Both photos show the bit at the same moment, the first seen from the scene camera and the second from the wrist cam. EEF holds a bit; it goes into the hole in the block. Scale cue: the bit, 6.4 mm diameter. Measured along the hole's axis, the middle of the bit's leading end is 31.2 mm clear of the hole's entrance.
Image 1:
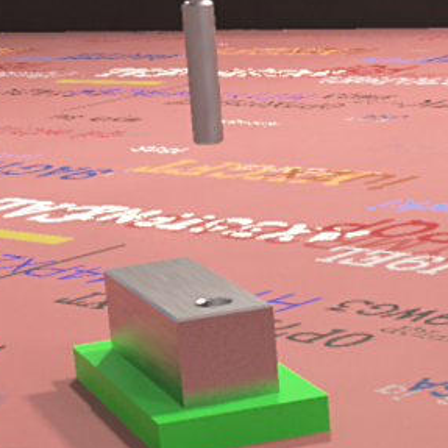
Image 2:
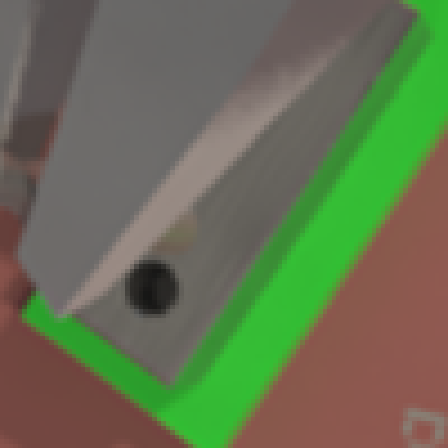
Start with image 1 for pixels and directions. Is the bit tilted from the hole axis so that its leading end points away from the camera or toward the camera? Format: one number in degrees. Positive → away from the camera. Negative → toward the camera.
0
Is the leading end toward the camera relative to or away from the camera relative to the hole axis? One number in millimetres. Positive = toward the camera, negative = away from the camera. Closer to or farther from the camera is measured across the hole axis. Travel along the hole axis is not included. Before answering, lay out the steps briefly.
Image 1: leading end at (208, 143), hole at (213, 302)
Image 2: leading end at (172, 227), hole at (151, 288)
Let g be the gap along the axis, d the offset away from image 1's camera, and s the offset to the right in image 1
s ≈ 2.0 mm
In image 1 it looks 33.1 mm out along the axis: 0.98 g + 0.22 d = 33.1
In image 2 it looks -1.7 mm out along the axis: 0.25 g - 0.68 d - 0.69 s = -1.7
Solving: g = 31.1 mm, d = 11.9 mm
=> -11.9
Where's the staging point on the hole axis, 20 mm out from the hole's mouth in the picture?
(204, 207)
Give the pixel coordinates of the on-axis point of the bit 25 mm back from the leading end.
(198, 21)
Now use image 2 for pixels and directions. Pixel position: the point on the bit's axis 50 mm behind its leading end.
(36, 195)
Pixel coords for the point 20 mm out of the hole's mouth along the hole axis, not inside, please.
(110, 283)
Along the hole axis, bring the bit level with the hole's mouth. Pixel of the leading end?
(228, 242)
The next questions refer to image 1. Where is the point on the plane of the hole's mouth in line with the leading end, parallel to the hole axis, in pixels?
(221, 289)
